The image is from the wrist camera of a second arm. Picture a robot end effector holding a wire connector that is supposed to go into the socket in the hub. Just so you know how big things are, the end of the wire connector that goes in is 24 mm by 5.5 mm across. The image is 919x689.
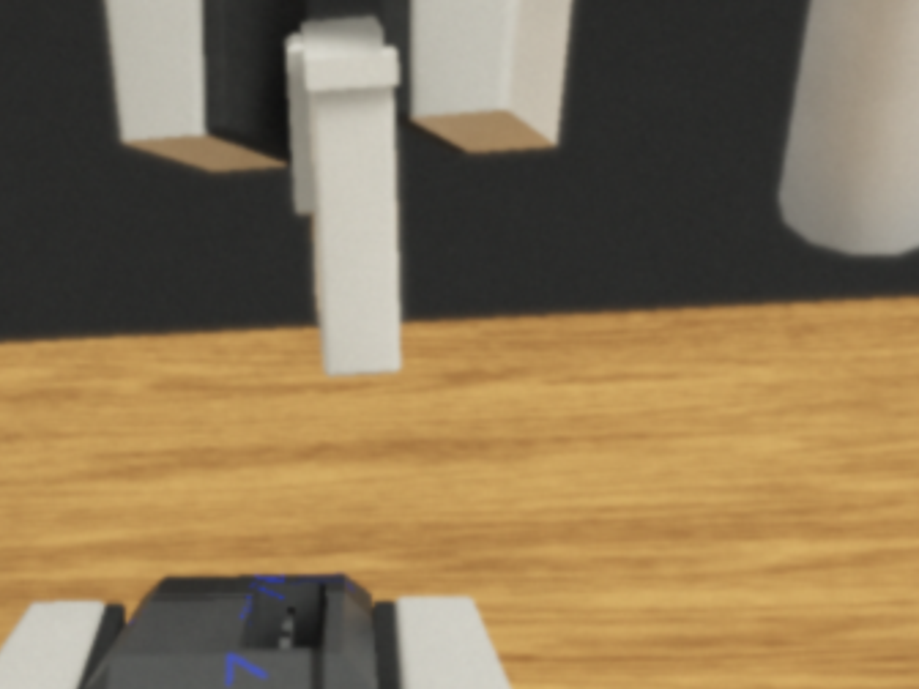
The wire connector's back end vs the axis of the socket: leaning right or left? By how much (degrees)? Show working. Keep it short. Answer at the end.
Leading end at (354, 330)
20 mm back along its center line: (344, 66)
If it were straight, that would be at (350, 66)
The difference has a component of 7.6 px left
At about 13.36 px/mm, that's 7.6 / 13.36 = 0.6 mm
Its back end leans asin(0.6 / 20) = 2° that way, so its leading end points right
=> left, 2°
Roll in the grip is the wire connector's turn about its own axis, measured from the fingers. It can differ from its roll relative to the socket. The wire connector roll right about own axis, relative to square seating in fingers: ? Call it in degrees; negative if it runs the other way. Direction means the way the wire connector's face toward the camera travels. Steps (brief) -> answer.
Across its leading end, its midline runs from (319, 332) to (389, 328)
Square in the fingers, that would run from (321, 329) to (388, 331)
So it's rolled about 19° right
=> 19
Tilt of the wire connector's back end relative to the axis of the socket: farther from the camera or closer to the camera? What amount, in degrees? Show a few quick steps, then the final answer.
If it were straight, the wire connector would be seen about 88° from end-on
It's seen about 74° from end-on
Its back end leans 88 - 74 = 14° closer to the camera, so its leading end points farther from the camera
=> closer, 14°
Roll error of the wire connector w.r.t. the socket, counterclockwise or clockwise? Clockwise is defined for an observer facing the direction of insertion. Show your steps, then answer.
Across its leading end, its midline runs from (319, 332) to (389, 328)
Matched to the socket, that would run from (319, 331) to (389, 328)
So it's rolled about 2° counterclockwise
=> counterclockwise
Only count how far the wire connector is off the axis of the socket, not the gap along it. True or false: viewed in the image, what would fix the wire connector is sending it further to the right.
False
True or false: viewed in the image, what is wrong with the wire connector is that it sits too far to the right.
True
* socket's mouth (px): (286, 612)
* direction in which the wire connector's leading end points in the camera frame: [0.07, 0.91, 0.40]
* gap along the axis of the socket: 22.3 mm
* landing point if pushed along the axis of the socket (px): (359, 607)
